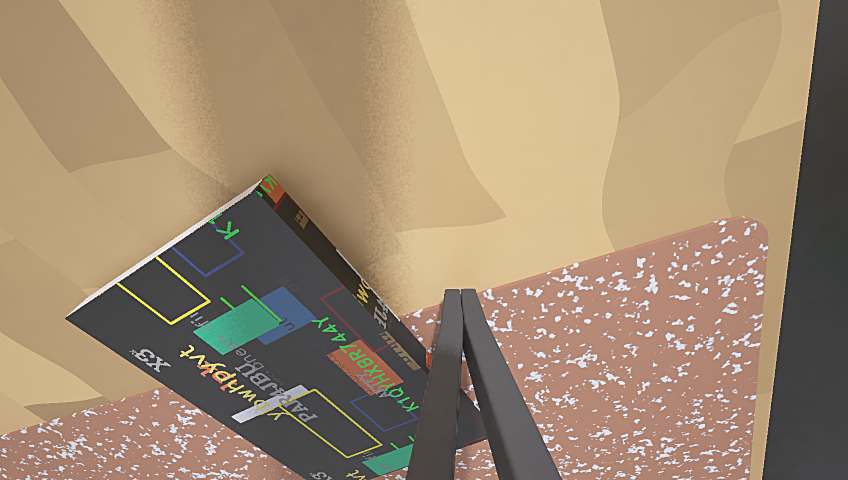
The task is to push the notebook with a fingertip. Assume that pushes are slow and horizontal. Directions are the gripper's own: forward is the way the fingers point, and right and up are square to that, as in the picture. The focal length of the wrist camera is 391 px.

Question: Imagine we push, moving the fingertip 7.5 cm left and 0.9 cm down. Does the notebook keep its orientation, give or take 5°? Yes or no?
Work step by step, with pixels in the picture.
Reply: The push goes from (459, 304) to (259, 327).
In the picture, it goes mostly left.
The center of mass is at (305, 373).
The push's line passes above the center of mass.
Pushing left, above the center of mass, turns it counterclockwise.
Answer: No
